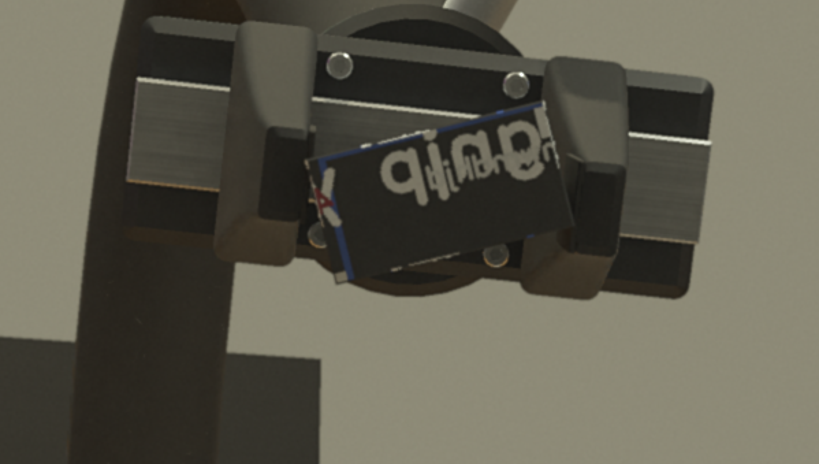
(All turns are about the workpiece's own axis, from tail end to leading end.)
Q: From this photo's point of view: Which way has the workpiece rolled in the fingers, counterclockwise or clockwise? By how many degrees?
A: counterclockwise, 20°
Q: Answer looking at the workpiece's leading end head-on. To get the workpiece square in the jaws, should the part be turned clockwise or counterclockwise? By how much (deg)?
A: clockwise, 20°
